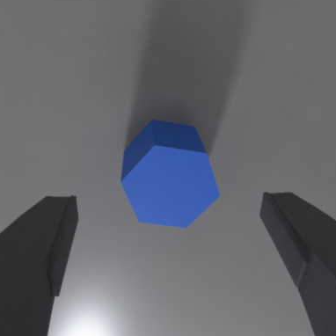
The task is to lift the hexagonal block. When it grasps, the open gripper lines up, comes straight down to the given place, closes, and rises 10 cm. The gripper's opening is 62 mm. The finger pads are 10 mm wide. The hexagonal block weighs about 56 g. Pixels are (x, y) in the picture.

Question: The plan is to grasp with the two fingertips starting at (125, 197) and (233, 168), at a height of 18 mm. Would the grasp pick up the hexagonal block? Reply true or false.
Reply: true
